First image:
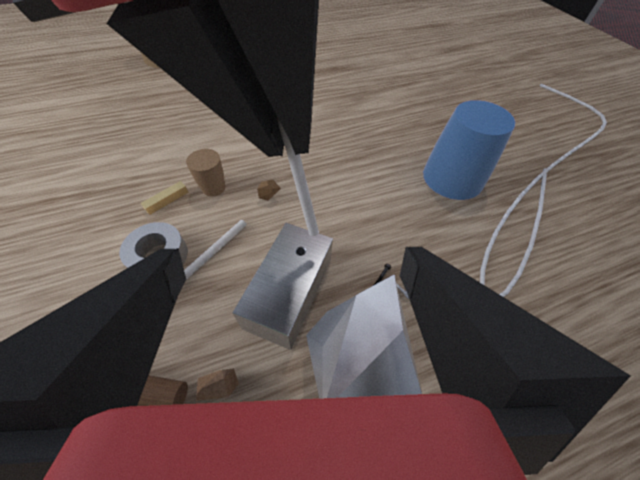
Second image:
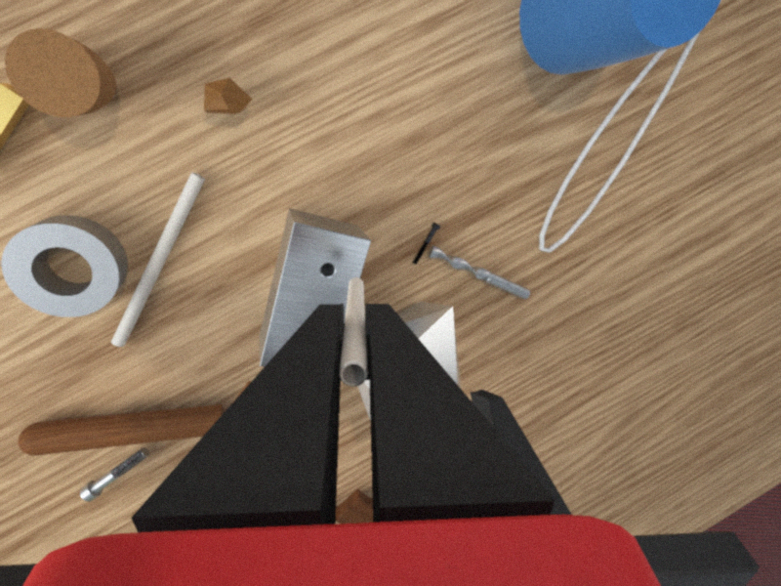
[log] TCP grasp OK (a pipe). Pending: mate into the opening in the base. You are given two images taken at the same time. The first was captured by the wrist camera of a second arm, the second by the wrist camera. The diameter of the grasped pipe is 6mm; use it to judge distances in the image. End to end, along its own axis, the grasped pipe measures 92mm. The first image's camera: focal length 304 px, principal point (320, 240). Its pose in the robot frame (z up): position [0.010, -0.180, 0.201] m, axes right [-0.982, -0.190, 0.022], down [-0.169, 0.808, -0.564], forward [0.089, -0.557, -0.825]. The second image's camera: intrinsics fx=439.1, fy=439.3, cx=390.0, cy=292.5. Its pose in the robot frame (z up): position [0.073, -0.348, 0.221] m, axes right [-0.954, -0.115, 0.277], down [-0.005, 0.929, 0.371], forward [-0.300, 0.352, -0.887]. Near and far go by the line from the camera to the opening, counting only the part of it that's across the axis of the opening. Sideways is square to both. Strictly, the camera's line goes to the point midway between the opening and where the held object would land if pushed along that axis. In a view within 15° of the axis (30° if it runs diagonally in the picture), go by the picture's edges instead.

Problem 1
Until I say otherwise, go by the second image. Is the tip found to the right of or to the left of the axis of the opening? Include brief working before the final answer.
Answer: Tip at (356, 284), opening at (327, 270)
Gap along the axis ≈ 21.6 mm
Pushed straight in, it lands at (346, 267)
Its miss has a component of 17.7 px to the right
Scale that way ≈ 2.17 px/mm
Offset = 17.7 / 2.17 = 8.2 mm
Final answer: right
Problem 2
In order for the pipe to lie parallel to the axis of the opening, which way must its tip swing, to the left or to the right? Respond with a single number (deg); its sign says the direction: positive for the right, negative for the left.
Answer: -7
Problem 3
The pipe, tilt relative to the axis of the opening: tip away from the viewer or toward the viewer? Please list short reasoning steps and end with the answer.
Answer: Tip at (356, 284)
50 mm back along its center line: (355, 318)
If it were straight, that would be at (388, 339)
The difference has a component of 31.6 px toward the viewer
At about 2.75 px/mm, that's 31.6 / 2.75 = 11.5 mm
Its tail end leans asin(11.5 / 50) = 13° that way, so its tip points away from the viewer
Final answer: away
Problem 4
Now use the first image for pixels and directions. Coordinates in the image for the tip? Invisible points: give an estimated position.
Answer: (314, 232)
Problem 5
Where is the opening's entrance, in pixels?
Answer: (300, 251)
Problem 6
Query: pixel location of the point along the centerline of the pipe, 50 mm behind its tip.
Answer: (295, 160)
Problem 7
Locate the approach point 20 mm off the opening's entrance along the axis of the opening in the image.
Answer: (299, 233)
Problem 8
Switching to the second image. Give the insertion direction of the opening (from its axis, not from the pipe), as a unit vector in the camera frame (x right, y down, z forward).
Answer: [-0.28, -0.37, 0.89]
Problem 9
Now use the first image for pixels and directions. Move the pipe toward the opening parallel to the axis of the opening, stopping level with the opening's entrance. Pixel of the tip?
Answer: (313, 251)
